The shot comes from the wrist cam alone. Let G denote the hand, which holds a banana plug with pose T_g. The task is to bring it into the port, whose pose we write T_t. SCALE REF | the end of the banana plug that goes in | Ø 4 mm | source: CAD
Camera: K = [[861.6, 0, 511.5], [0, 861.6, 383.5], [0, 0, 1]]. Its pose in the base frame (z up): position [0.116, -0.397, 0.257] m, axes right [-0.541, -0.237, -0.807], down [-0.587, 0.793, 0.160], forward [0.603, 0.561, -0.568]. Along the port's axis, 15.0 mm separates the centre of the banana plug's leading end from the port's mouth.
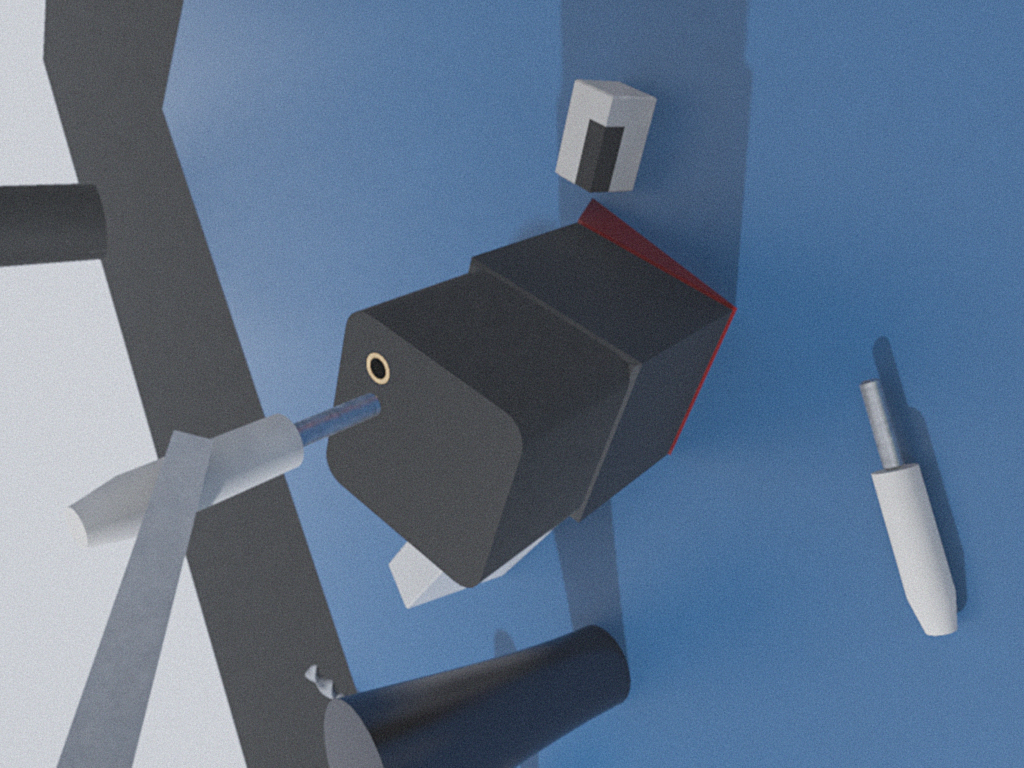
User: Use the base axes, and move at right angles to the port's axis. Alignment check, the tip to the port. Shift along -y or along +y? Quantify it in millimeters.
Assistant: 7 mm +y
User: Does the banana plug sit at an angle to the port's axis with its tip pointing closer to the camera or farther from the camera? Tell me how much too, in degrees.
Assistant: 0.7 degrees closer
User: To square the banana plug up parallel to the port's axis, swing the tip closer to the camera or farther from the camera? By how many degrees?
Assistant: 0.7 degrees farther
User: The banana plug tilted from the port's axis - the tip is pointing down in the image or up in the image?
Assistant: down
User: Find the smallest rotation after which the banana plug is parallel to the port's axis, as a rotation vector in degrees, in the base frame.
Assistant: [-1, -2, 0]
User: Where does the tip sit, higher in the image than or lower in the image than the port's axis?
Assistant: lower
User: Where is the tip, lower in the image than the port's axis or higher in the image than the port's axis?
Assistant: lower
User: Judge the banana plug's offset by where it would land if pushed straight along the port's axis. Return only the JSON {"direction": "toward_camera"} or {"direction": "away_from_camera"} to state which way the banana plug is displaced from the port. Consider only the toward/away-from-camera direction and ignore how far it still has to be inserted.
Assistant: {"direction": "toward_camera"}
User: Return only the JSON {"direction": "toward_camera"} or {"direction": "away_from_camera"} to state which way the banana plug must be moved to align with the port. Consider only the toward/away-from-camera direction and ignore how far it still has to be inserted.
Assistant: {"direction": "away_from_camera"}
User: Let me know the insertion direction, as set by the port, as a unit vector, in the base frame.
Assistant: [0.28, 0.00, -0.96]
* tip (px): (375, 403)
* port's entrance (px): (378, 368)
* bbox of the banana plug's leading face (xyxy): [369, 395, 380, 411]
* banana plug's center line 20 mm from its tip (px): (274, 445)
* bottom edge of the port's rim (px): (382, 379)
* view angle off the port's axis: 51.9 degrees
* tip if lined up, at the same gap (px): (316, 394)
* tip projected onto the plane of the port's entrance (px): (436, 375)
